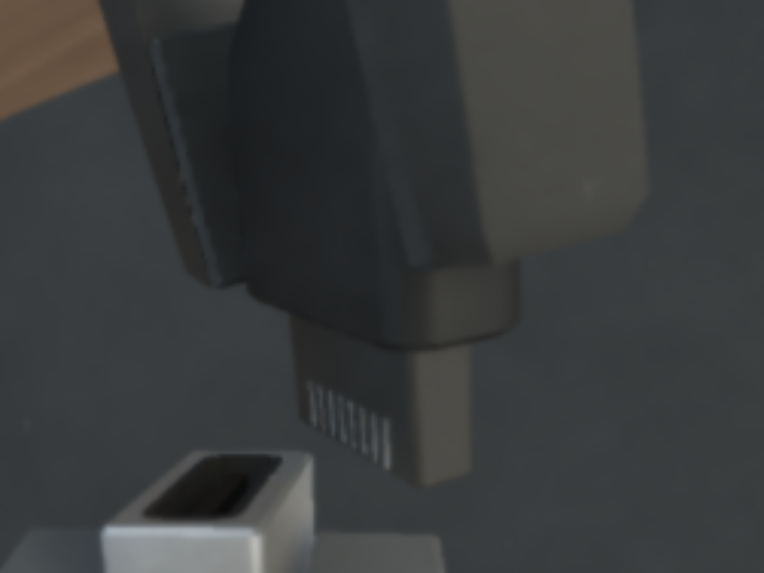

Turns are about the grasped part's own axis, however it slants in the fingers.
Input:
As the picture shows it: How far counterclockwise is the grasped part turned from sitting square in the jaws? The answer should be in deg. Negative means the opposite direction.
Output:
-1
